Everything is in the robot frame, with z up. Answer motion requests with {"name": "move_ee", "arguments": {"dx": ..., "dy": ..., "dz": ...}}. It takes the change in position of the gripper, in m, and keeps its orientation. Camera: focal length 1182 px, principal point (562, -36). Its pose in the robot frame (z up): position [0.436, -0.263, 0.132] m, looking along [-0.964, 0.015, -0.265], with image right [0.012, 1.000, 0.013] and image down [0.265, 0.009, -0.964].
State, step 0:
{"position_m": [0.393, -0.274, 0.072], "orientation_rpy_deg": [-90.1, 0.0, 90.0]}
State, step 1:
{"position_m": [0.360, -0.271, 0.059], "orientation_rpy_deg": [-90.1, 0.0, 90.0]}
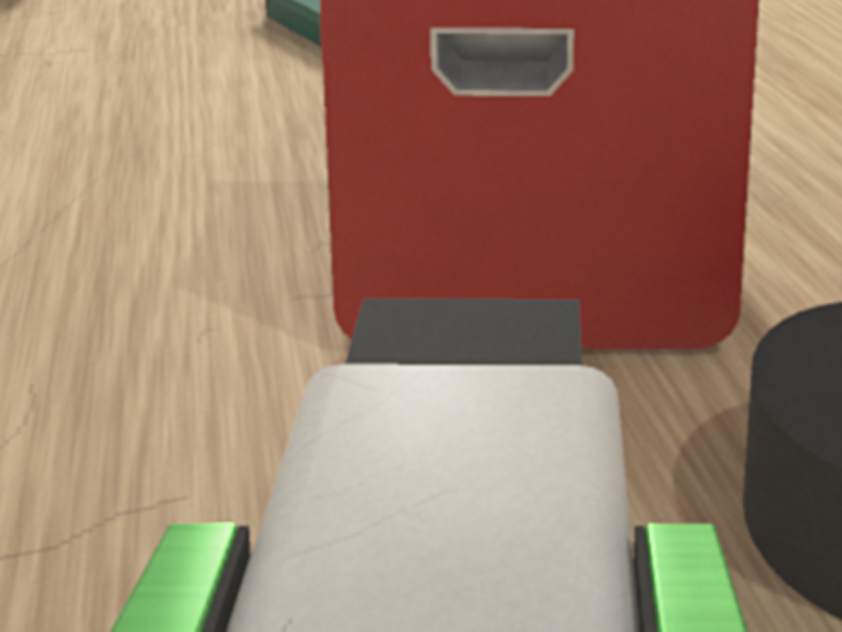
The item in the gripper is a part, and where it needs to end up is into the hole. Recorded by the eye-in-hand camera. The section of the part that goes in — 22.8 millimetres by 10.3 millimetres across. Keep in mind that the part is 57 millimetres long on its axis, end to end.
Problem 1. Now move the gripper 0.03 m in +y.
{"name": "move_ee", "arguments": {"dx": 0.000, "dy": 0.030, "dz": 0.000}}
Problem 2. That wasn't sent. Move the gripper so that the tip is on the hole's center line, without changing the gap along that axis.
{"name": "move_ee", "arguments": {"dx": 0.000, "dy": 0.000, "dz": 0.000}}
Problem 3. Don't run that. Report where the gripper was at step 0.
[0.393, -0.274, 0.072]
